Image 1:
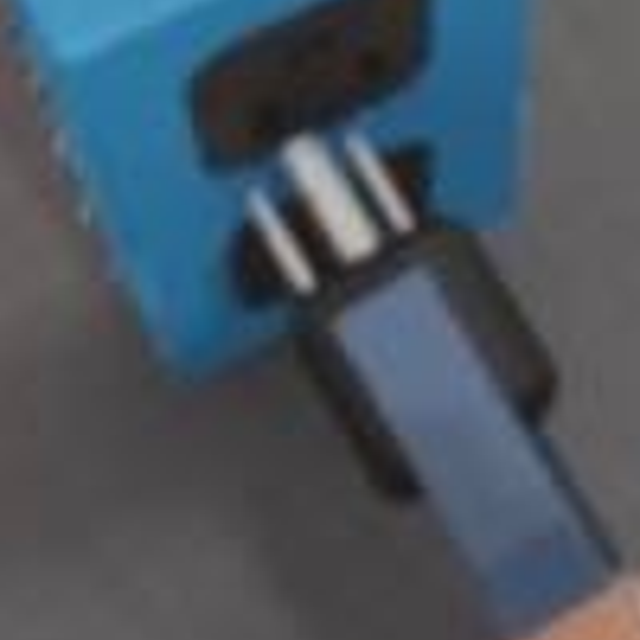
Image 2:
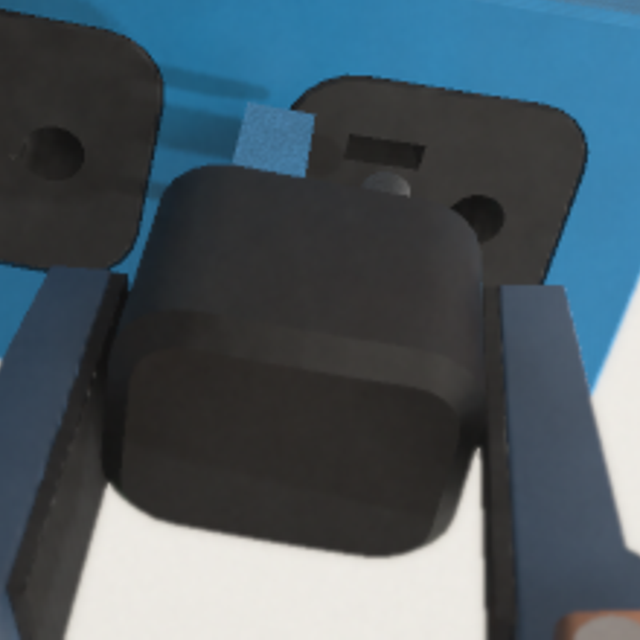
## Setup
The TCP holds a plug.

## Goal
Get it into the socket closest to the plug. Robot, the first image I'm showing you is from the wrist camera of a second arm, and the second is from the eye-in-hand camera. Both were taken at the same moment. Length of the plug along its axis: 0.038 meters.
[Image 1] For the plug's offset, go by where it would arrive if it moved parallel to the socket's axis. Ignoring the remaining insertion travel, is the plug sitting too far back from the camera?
Yes.

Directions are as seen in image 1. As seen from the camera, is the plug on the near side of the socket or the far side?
far

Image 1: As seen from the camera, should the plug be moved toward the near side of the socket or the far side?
near

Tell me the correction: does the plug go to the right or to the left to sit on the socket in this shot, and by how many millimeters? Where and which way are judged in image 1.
To the right, 5.8 millimeters

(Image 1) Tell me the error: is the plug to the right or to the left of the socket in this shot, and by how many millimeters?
To the left, 5.8 millimeters

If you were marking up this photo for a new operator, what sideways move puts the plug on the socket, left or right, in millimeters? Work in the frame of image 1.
Right, 5.8 mm

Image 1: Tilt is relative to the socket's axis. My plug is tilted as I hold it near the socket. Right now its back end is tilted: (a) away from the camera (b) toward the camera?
a

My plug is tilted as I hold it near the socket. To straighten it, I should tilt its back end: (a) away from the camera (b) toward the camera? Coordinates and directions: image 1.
b

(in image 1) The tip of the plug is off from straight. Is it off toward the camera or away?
toward
